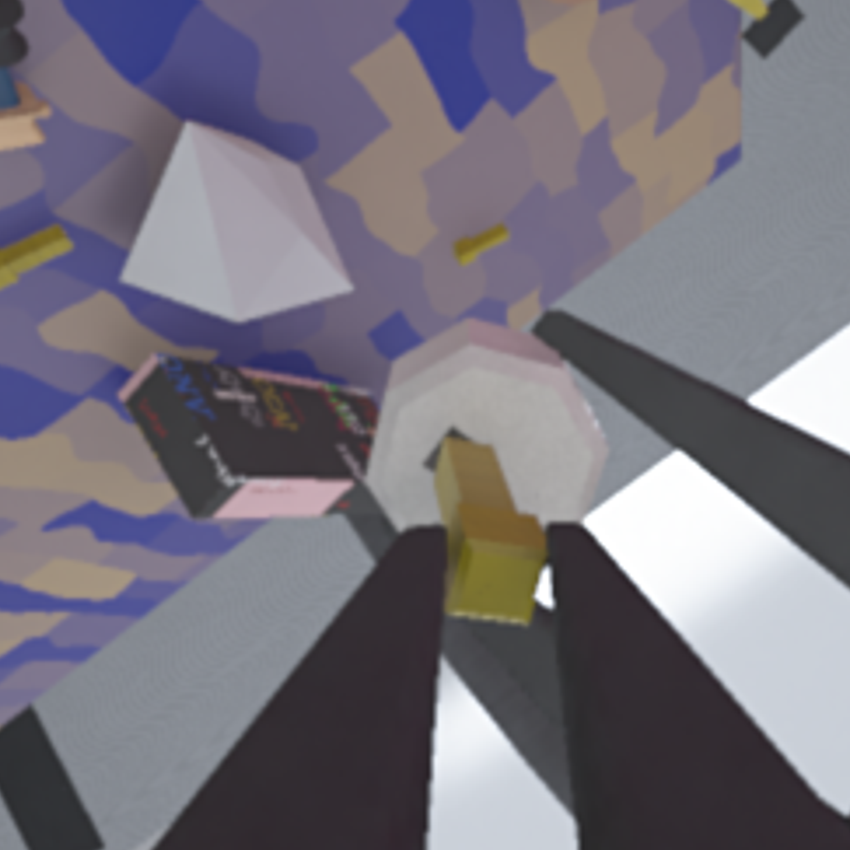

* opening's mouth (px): (457, 459)
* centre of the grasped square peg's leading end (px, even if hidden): (462, 462)
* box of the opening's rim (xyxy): [421, 425, 493, 493]
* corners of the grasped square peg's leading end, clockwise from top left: (446, 438), (489, 446), (478, 485), (436, 478)
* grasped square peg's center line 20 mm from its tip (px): (482, 530)
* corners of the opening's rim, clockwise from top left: (451, 425), (493, 455), (462, 493), (421, 464)
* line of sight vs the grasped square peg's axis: 26 degrees
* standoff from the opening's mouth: 0.32 cm
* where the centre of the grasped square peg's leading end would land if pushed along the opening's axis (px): (462, 455)
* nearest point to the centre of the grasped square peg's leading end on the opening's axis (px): (457, 467)
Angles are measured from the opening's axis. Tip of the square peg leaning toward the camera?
Yes
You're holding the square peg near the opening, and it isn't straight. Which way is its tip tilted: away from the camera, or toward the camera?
toward
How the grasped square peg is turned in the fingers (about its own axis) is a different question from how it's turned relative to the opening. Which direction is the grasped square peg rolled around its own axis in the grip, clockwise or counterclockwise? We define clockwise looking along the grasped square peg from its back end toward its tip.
clockwise
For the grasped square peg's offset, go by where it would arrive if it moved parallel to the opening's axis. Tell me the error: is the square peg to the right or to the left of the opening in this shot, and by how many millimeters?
To the right, 0.8 millimeters
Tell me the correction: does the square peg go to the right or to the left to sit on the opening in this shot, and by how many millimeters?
To the left, 0.8 millimeters
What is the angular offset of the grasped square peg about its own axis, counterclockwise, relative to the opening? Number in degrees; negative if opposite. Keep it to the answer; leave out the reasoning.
+24
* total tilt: 8 degrees
